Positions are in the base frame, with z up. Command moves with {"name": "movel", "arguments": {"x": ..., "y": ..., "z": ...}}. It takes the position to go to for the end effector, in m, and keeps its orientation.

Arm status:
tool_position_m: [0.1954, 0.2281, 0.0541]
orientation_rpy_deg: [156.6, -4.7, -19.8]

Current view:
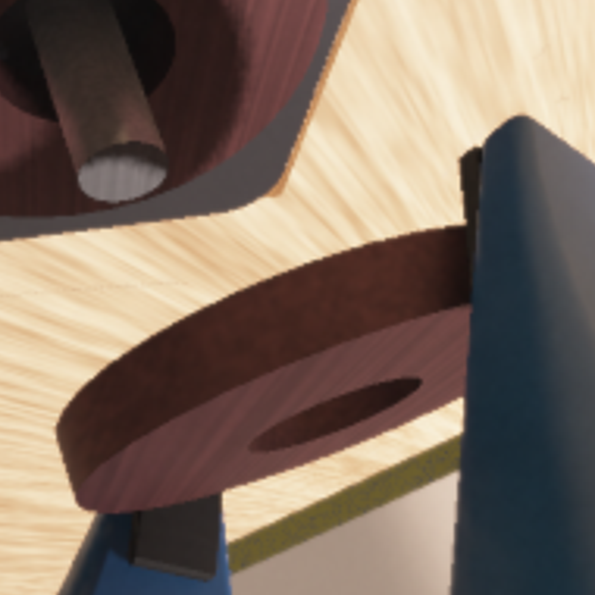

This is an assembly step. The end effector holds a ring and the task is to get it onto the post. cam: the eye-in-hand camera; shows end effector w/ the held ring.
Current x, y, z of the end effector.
[0.1954, 0.2281, 0.0541]
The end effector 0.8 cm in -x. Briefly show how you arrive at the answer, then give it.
Now at [0.1954, 0.2281, 0.0541]
Move by [-0.0080, 0.0000, 0.0000]
x: 0.1954 - 0.0080 = 0.1874
y: 0.2281 + 0.0000 = 0.2281
z: 0.0541 + 0.0000 = 0.0541
Answer: {"name": "movel", "arguments": {"x": 0.1874, "y": 0.2281, "z": 0.0541}}
